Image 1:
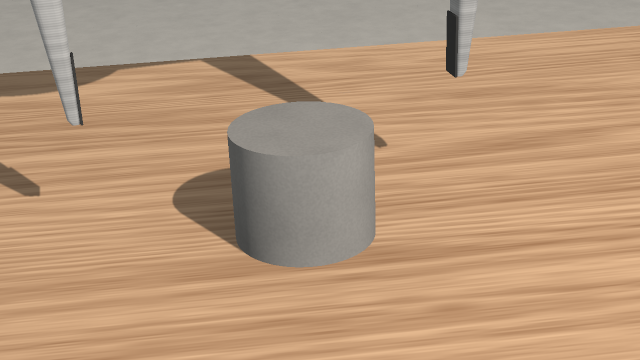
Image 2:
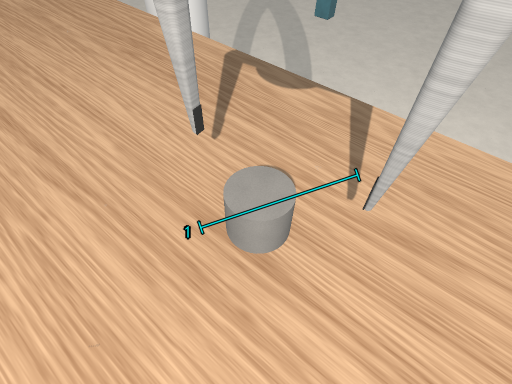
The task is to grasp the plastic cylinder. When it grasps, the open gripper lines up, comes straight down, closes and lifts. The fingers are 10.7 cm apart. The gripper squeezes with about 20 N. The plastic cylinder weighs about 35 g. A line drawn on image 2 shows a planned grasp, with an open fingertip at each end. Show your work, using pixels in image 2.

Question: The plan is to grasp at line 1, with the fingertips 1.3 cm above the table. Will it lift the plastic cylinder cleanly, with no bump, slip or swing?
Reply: Open fingertips: (200, 227) and (357, 175)
Way in: clear.
The fingers overlap it by 1.9 cm from their tips.
Width at the pads: 3.8 cm
Once gripped, the pads press on it head-on.
Weight: about 35 g
Center of mass: (258, 209), 0.3 cm horizontally from the middle of where it's gripped
The pads can hold that.
Answer: Yes
